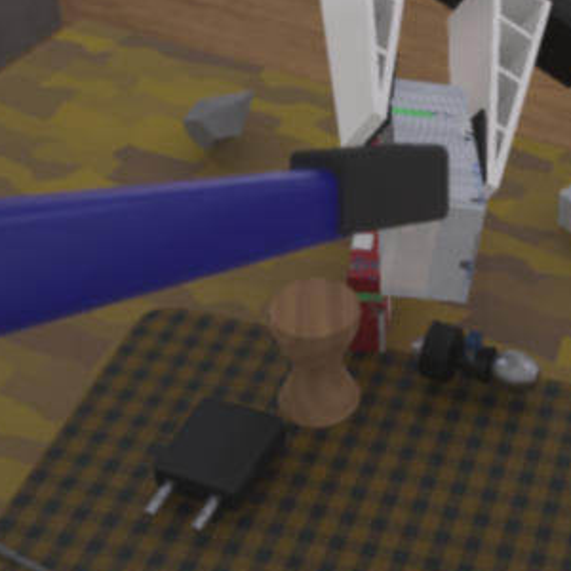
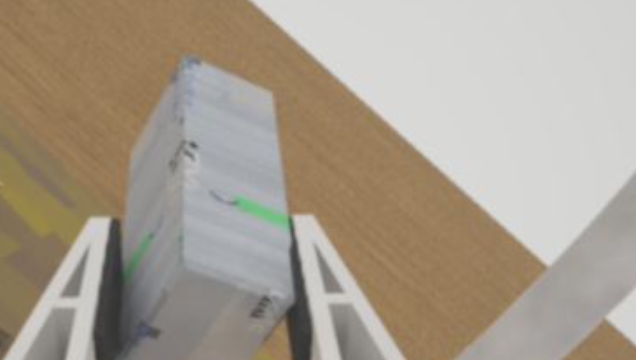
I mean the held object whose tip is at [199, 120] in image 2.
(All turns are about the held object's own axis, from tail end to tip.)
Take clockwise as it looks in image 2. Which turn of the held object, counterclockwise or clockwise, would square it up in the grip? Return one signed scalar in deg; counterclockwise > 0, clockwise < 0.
27

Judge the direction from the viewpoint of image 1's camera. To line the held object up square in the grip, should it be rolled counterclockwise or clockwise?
clockwise

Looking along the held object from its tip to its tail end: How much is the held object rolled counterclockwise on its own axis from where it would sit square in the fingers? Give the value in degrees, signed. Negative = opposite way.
27

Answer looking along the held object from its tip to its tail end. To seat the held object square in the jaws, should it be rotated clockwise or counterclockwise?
clockwise
